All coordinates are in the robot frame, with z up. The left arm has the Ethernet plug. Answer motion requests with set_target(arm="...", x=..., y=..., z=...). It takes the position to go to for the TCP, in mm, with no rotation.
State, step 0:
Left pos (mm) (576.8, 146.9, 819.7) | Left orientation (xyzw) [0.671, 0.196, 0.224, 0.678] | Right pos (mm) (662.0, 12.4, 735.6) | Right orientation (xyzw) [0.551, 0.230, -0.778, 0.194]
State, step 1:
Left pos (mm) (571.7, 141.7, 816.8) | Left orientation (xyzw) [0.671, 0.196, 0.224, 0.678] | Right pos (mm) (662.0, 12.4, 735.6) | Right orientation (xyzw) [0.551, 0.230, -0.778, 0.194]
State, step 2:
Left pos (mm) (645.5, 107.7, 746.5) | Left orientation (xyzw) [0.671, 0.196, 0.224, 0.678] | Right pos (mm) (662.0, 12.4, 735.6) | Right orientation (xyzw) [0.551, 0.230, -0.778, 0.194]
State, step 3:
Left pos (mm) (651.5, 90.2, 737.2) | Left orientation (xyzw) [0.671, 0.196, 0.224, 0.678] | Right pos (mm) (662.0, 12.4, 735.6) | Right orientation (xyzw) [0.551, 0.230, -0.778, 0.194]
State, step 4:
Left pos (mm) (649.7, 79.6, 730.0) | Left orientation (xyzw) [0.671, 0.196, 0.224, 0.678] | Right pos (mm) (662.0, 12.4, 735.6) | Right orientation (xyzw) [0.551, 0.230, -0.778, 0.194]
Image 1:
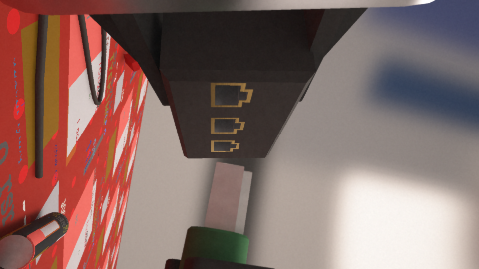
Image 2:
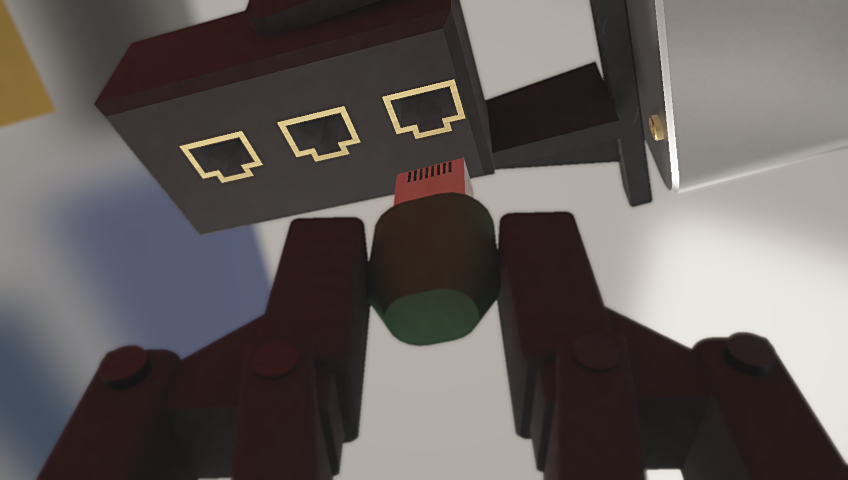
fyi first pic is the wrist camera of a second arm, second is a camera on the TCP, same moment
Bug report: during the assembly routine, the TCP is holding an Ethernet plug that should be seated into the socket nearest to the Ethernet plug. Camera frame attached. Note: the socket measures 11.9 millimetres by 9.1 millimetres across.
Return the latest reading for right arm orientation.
[0.551, 0.230, -0.778, 0.194]
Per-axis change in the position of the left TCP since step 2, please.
(4.2, -28.1, -16.5)
